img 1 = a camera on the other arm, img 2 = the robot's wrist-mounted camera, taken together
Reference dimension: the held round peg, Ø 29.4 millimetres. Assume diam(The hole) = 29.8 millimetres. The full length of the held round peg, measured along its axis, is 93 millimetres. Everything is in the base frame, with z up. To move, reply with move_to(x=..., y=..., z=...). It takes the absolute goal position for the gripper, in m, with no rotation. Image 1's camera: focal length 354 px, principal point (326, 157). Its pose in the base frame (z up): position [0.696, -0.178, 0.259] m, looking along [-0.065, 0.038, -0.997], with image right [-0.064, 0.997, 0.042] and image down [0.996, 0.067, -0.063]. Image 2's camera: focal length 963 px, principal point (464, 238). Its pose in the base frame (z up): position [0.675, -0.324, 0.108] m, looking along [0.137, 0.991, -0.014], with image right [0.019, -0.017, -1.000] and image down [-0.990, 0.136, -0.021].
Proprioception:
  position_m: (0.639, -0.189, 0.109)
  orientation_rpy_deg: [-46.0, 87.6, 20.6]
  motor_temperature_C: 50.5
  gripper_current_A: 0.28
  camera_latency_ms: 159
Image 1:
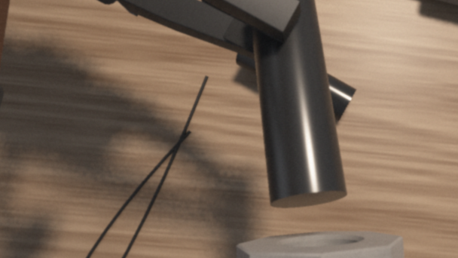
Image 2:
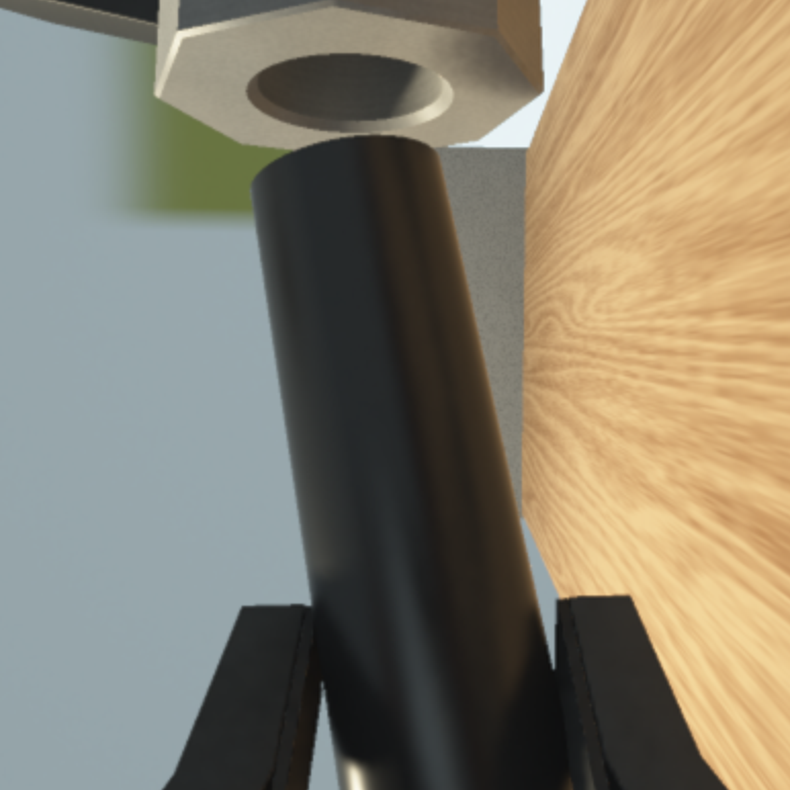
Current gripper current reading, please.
0.28 A
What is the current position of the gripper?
(0.639, -0.189, 0.109)
